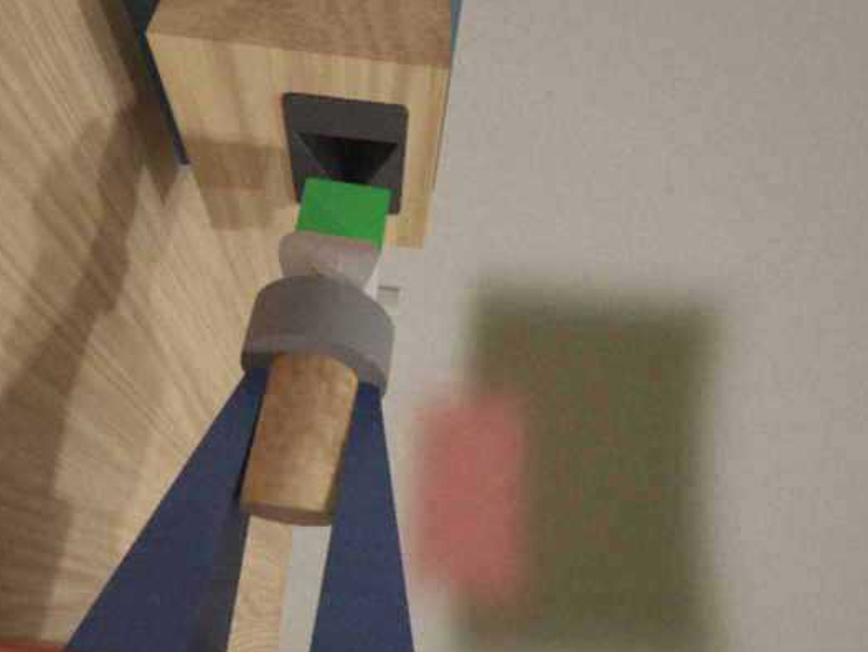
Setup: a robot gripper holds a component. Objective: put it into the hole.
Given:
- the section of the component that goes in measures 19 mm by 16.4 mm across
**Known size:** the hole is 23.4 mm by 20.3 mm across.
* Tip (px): [350, 200]
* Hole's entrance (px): [347, 163]
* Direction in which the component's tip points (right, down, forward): [0.10, -0.91, 0.40]
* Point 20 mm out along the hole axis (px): [338, 224]
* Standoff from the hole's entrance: 11 mm
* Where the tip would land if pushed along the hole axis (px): [354, 166]
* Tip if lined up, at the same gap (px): [342, 196]
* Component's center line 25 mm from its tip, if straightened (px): [339, 284]
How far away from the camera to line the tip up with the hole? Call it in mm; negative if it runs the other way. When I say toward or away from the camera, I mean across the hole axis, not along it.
-1
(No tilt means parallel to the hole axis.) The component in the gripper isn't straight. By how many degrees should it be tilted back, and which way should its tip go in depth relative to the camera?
5°, tip away from the camera
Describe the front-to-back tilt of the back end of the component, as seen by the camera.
Leaning away from the camera
